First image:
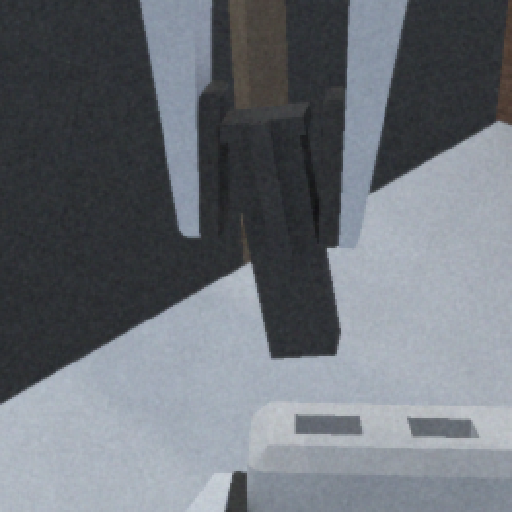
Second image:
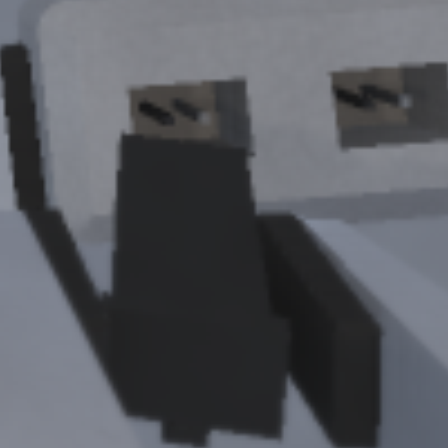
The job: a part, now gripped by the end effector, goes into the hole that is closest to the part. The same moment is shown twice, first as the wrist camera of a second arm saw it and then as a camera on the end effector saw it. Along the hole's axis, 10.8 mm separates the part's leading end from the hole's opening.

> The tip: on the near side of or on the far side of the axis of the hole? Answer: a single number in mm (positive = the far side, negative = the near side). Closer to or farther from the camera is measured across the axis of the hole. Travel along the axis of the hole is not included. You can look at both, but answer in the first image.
-2

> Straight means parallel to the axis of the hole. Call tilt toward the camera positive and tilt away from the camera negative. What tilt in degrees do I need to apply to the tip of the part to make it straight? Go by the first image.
+11°

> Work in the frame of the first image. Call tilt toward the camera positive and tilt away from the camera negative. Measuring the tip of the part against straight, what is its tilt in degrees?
-11°

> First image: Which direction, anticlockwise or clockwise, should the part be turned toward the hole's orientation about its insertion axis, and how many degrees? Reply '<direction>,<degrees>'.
anticlockwise,10

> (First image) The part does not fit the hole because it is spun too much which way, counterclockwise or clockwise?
clockwise

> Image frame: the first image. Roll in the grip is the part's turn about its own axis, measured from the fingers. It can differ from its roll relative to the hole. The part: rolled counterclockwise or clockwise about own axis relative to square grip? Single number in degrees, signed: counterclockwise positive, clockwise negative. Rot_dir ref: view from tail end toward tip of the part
-3

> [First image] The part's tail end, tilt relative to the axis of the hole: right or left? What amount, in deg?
10° left

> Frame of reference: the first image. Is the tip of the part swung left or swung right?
It's swung right.
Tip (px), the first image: (306, 346)
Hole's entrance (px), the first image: (328, 424)
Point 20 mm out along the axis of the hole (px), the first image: (333, 268)
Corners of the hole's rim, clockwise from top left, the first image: (294, 414), (359, 416), (363, 435), (295, 433)
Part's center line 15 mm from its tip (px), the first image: (286, 234)
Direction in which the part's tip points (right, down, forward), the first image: [0.16, 0.93, 0.33]
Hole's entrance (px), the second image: (191, 121)
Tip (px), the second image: (180, 177)
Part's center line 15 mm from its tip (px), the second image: (184, 264)
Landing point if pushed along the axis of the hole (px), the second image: (150, 156)
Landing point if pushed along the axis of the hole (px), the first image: (303, 431)

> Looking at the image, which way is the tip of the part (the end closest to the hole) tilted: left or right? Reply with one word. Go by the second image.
right

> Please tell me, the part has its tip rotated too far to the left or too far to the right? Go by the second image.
Too far to the right.

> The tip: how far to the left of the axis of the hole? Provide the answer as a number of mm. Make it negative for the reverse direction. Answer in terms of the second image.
3

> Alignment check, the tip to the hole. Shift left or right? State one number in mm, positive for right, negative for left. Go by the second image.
3
